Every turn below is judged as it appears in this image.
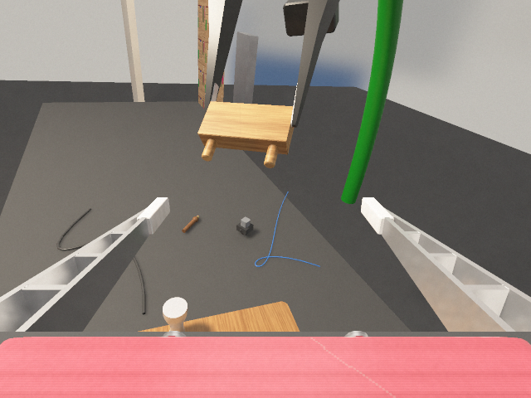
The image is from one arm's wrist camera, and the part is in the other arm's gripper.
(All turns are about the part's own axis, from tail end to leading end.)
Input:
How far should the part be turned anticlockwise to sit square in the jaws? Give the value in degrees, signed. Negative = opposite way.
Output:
+6
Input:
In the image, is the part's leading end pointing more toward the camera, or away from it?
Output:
toward
